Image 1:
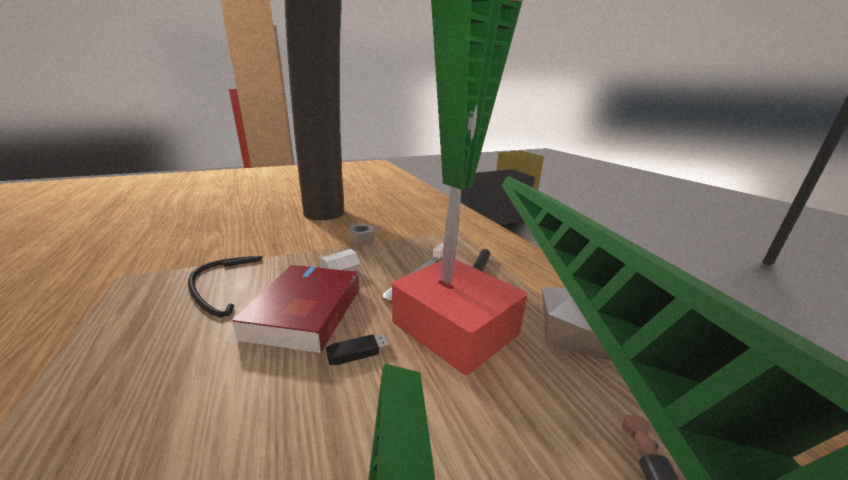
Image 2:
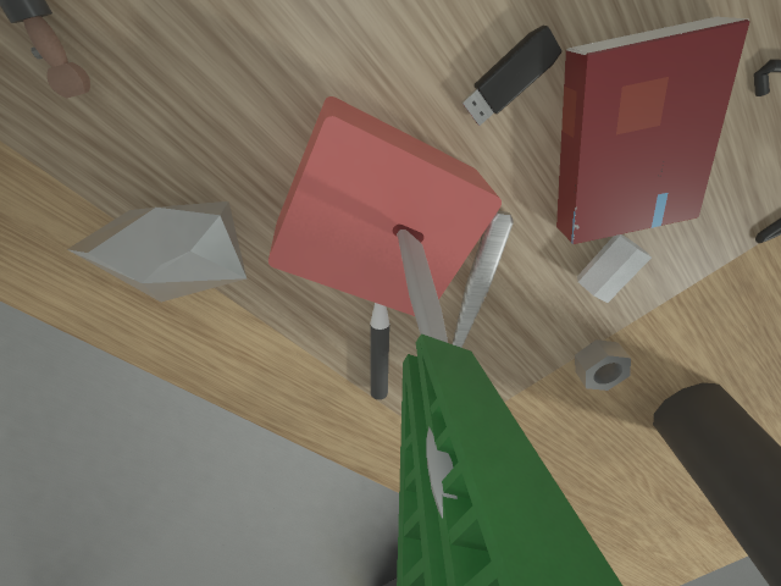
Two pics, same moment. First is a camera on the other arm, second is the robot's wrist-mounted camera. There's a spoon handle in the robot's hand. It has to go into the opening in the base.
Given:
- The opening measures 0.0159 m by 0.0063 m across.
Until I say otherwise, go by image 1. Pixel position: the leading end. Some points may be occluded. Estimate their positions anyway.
(445, 281)

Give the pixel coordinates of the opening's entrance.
(445, 284)

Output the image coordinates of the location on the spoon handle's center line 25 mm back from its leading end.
(448, 255)

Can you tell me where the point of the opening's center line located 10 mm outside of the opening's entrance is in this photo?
(446, 274)

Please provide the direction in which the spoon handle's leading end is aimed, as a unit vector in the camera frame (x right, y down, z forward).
[-0.06, 0.89, 0.46]

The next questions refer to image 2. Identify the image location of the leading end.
(409, 236)

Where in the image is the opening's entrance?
(408, 234)

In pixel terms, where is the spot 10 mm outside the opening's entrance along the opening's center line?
(411, 244)

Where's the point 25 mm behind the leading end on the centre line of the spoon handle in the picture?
(415, 263)

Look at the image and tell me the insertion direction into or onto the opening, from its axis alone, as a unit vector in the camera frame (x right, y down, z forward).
[-0.12, -0.57, 0.81]

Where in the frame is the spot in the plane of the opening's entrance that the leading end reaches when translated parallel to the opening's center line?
(408, 234)

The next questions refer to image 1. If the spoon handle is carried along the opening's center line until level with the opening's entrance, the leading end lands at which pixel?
(445, 284)

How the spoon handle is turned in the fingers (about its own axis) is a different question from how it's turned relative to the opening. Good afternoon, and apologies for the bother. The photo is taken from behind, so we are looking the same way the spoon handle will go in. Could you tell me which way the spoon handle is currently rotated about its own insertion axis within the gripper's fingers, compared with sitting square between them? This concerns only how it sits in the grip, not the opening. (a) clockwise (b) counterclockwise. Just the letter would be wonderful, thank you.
a

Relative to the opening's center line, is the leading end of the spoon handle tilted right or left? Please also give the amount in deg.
2 deg left

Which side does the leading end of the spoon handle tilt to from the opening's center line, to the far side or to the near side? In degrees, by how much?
2 deg to the far side

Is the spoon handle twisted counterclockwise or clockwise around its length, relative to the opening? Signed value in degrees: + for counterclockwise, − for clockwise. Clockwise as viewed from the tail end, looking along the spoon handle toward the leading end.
-17

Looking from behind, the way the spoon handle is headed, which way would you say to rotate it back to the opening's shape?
Counterclockwise.

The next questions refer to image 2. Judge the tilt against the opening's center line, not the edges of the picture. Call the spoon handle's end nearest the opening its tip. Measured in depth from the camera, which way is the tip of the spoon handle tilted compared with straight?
Away from the camera

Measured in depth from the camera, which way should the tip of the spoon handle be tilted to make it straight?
Toward the camera

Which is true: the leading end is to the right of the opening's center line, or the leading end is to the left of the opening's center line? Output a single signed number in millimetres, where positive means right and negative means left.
0
